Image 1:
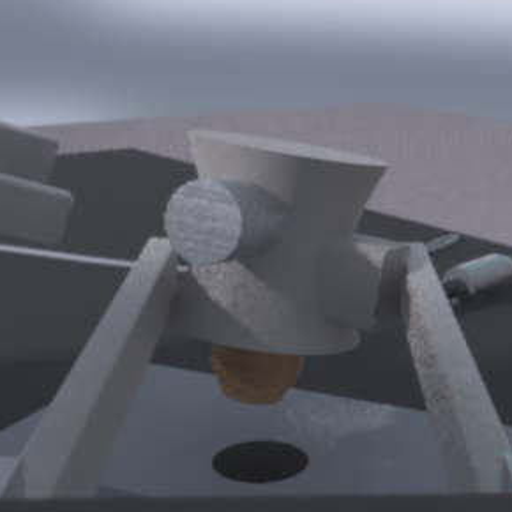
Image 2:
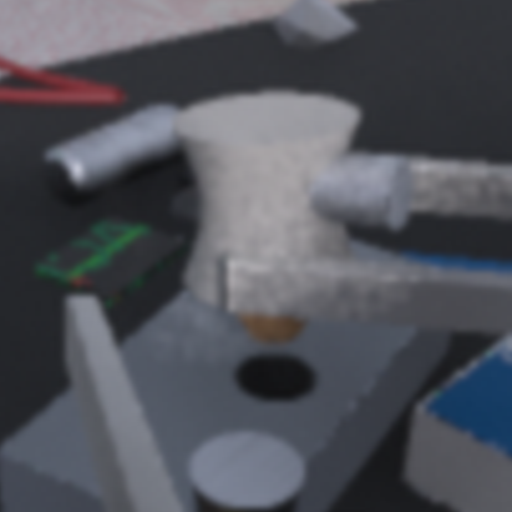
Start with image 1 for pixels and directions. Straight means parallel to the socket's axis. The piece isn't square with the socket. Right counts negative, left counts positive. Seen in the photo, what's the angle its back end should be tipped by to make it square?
8.1°
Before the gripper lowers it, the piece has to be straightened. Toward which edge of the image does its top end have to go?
Left
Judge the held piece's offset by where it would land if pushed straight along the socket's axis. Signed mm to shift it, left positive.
-1 mm
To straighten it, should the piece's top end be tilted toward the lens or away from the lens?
Toward the lens, 5.3 degrees.
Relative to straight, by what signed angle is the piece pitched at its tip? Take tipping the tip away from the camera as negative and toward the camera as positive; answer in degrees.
+5.3°
